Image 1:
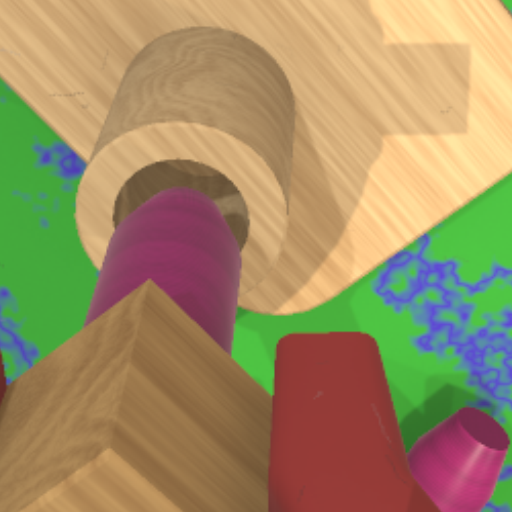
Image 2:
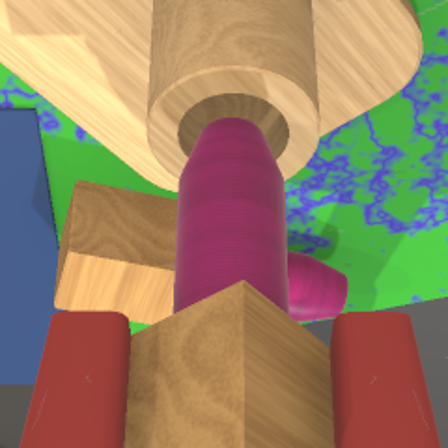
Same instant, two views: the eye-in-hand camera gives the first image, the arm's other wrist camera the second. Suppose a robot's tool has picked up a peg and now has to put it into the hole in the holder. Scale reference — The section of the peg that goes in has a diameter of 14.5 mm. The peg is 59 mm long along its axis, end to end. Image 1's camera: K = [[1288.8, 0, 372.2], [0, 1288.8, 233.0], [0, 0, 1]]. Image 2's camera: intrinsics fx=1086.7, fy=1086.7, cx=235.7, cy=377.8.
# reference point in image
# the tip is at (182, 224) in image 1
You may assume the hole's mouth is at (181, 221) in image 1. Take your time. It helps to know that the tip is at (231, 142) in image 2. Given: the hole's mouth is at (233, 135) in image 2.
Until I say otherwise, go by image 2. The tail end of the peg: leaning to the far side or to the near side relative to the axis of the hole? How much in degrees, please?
Near side, 0.2°
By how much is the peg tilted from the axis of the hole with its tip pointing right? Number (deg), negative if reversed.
0.5
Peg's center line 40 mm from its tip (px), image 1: (137, 436)
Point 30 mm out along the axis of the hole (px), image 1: (147, 366)
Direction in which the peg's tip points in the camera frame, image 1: [-0.03, -0.47, 0.88]
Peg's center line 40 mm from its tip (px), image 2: (230, 381)
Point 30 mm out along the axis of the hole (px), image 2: (234, 306)
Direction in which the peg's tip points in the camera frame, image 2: [0.00, -0.84, 0.55]
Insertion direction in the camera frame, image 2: [-0.01, -0.84, 0.55]
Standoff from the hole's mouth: 1.1 mm
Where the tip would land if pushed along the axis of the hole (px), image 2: (231, 136)
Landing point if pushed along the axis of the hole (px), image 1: (183, 219)
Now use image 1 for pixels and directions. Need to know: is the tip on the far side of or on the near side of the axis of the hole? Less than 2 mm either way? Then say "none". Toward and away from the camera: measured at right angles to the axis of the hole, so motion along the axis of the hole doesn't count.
none
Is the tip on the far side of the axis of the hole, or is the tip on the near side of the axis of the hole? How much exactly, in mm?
Near side, 0.2 mm
